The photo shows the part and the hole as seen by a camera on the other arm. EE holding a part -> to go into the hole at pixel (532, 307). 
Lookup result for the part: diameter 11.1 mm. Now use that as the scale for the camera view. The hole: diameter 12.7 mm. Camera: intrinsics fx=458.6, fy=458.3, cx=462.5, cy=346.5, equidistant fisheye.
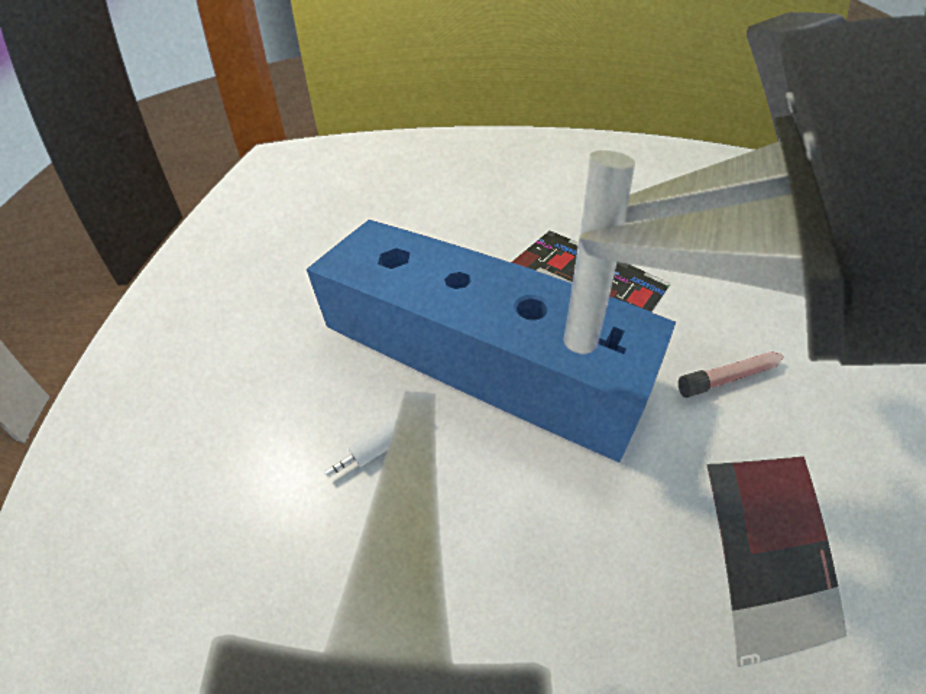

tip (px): (580, 340)
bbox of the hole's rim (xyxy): [516, 296, 547, 318]
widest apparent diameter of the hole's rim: 31 px
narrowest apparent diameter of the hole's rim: 21 px
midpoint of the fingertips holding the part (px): (590, 230)
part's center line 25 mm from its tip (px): (593, 278)
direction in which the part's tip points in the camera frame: [0.03, 0.69, 0.72]
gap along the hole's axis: 20.5 mm
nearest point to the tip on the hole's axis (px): (534, 267)
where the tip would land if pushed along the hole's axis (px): (572, 380)
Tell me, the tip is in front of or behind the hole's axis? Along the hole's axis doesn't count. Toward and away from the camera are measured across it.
in front
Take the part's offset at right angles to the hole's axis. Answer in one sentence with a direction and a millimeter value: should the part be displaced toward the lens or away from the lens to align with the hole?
It should be displaced 34.7 mm away from the lens.
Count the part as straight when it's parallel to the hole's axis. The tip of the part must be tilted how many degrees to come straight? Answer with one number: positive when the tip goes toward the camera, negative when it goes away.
-2.2°
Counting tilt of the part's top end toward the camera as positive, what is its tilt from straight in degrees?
-2.2°
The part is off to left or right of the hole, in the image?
Right
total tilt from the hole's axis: 2.3°
